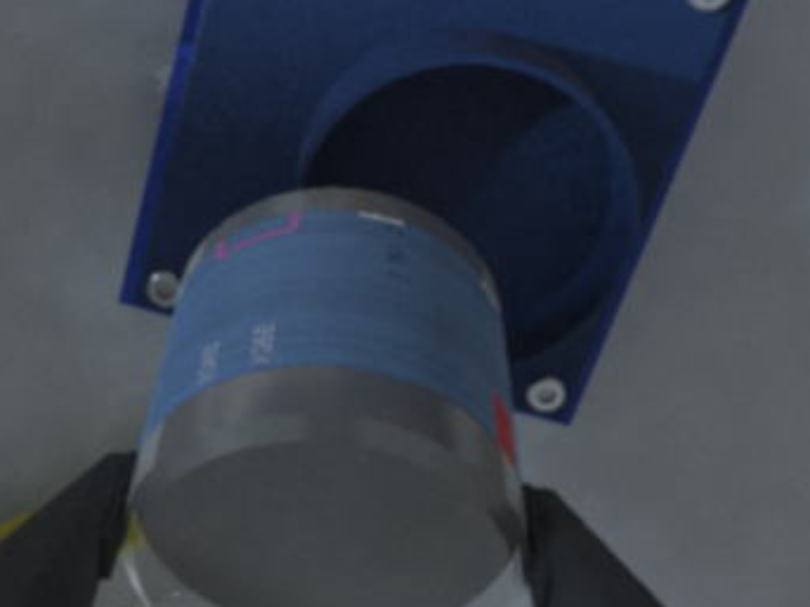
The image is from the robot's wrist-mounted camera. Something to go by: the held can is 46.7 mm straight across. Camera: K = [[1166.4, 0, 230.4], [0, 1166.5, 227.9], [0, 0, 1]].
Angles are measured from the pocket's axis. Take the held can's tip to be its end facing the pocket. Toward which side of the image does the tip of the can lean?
Right
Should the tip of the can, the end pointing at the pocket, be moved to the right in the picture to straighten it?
No
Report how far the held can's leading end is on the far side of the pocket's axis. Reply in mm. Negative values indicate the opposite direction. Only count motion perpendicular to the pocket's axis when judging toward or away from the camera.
8.8
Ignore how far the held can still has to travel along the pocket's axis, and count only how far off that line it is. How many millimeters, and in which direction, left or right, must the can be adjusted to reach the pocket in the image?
19.1 mm, right
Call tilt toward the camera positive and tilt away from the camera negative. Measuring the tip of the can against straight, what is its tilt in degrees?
+13.1°
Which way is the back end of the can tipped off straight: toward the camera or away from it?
The back end is tipped away from the camera.
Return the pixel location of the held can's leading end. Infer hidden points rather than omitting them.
(336, 315)
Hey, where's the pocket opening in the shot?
(461, 225)
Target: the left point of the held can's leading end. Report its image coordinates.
(194, 319)
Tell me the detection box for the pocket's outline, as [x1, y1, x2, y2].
[298, 65, 631, 370]
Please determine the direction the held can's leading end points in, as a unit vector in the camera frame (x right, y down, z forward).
[0.11, -0.56, 0.82]
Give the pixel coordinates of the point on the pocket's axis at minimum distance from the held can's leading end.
(467, 252)
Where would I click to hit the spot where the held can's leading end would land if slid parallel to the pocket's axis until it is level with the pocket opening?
(338, 284)
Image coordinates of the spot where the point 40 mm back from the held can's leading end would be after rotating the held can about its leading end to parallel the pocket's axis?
(327, 463)
